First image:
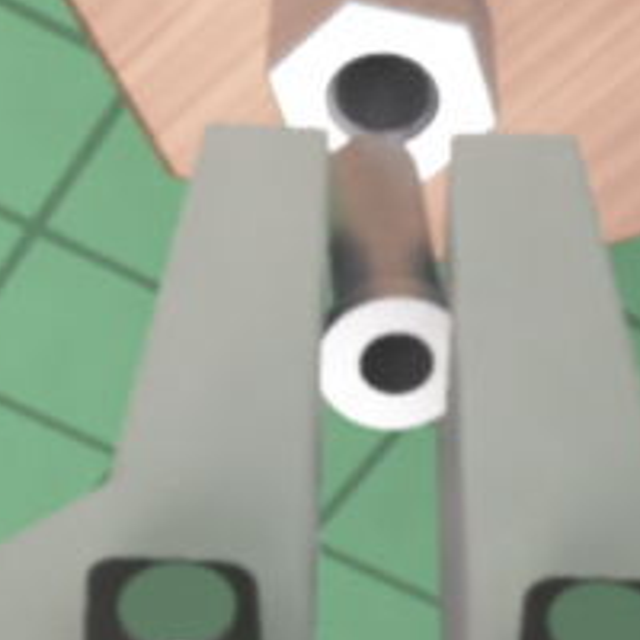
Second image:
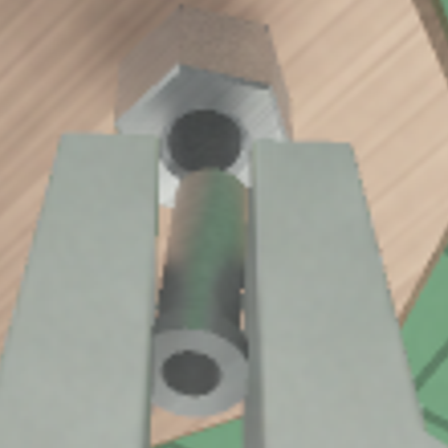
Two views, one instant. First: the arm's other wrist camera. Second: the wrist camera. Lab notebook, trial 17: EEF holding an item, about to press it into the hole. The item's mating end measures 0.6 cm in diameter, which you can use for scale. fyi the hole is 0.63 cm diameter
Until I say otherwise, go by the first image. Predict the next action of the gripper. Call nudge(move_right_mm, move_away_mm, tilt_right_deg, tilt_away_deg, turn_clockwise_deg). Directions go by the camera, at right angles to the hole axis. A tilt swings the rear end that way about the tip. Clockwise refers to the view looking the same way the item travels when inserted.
nudge(0.6, 0.1, -4, 6, 0)
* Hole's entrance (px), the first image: (382, 99)
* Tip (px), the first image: (371, 176)
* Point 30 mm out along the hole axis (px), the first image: (378, 426)
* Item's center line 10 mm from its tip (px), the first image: (383, 265)
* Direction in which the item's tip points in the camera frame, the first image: [-0.02, -0.42, 0.91]
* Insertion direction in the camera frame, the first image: [0.06, -0.52, 0.85]
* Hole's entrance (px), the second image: (204, 146)
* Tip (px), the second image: (212, 200)
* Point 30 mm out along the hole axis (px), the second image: (204, 370)
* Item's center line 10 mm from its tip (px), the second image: (202, 283)
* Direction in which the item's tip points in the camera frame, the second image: [0.13, -0.52, 0.85]
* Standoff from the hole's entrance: 8 mm
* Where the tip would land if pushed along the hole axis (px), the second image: (212, 147)
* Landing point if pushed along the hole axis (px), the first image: (372, 98)
